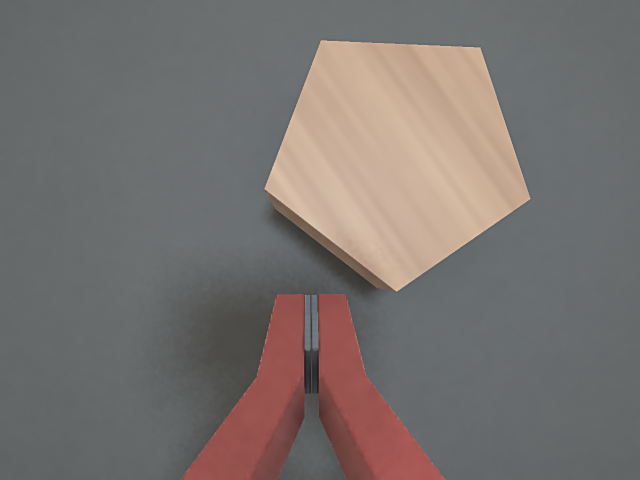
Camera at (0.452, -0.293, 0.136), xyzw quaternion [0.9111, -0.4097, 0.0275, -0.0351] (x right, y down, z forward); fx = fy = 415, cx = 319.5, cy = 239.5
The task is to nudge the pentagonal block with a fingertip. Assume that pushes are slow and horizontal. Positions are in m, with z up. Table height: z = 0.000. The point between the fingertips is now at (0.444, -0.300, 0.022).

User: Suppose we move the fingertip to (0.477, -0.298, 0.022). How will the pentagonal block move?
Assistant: It slides, and turns counterclockwise by about 20° (seen from above).

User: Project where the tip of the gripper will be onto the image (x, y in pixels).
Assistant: (385, 217)

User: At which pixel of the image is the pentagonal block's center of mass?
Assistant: (388, 167)
